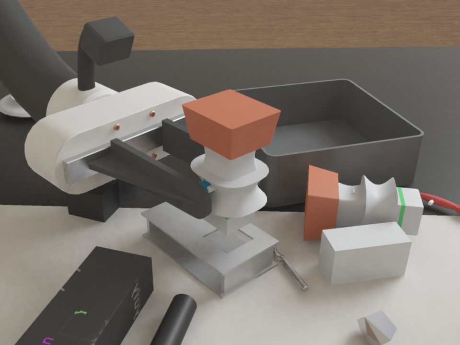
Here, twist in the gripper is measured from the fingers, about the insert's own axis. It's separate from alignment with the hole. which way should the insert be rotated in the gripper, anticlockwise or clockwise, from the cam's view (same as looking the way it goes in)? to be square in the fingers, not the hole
anticlockwise
